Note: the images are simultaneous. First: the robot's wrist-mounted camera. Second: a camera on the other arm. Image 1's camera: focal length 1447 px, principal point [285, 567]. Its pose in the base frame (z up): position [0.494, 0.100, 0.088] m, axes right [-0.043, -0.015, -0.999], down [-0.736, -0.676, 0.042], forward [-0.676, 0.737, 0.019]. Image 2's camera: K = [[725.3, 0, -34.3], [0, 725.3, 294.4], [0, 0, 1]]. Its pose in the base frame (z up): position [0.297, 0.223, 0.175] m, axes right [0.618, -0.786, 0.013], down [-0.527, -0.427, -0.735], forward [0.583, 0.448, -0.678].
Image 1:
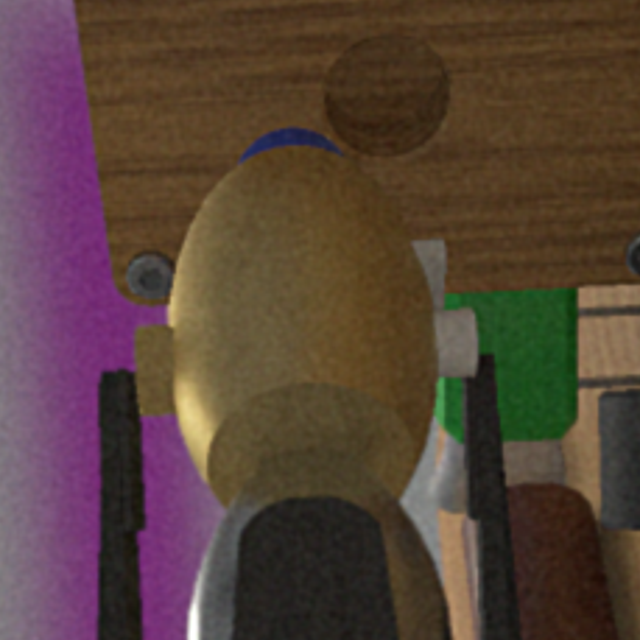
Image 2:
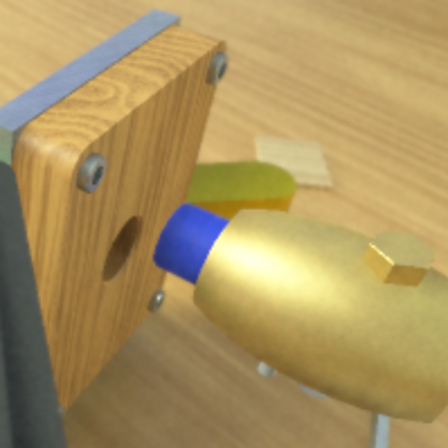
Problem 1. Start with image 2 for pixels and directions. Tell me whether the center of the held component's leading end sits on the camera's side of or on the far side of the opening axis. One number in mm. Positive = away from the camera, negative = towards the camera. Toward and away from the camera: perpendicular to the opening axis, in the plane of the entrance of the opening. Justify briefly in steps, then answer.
Image 2: leading end at [171, 234], opening at [122, 250]
Image 1: leading end at [292, 177], opening at [387, 101]
Let g be the gap along the axis, d the offset away from image 2's camera, and s the offset downward in image 2
s ≈ -7.0 mm
In image 2 it looks 7.1 mm out along the axis: 0.96 g + 0.3 d + 0.01 s = 7.1
In image 1 it looks 6.5 mm out along the axis: 0.42 g - 0.61 d + 0.66 s = 6.5
Solving: g = 10.8 mm, d = -10.8 mm
Answer: -10.8

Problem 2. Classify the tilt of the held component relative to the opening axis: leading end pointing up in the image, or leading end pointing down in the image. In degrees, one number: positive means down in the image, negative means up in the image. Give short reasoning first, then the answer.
Leading end at [171, 234]
30 mm back along its center line: [322, 305]
If it were straight, that would be at [325, 300]
The difference has a component of 6.2 px down in the image
At about 5.77 px/mm, that's 6.2 / 5.77 = 1.1 mm
Its rear end leans asin(1.1 / 30) = 2° that way, so its leading end points up in the image
Answer: -2

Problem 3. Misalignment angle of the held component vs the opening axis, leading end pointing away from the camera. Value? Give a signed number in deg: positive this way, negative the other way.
1

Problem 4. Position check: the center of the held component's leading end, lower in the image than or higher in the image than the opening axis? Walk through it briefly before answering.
Leading end at [171, 234], opening at [122, 250]
Gap along the axis ≈ 10.8 mm
Pushed straight in, it lands at [122, 213]
Its miss has a component of 33.9 px up in the image
Scale that way ≈ 4.84 px/mm
Offset = 33.9 / 4.84 = 7.0 mm
Answer: Higher

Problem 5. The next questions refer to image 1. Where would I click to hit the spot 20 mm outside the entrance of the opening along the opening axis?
[399, 178]

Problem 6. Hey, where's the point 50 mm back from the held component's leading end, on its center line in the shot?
[309, 445]

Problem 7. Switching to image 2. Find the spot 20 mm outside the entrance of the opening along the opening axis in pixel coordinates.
[208, 289]

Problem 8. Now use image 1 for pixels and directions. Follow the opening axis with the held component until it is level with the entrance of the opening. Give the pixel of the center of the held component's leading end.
[290, 136]

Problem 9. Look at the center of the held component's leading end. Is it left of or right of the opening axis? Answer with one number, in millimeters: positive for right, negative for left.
-12.4

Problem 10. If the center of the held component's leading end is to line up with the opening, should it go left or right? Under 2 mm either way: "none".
Right

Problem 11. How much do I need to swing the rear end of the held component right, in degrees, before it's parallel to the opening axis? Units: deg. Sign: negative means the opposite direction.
-1
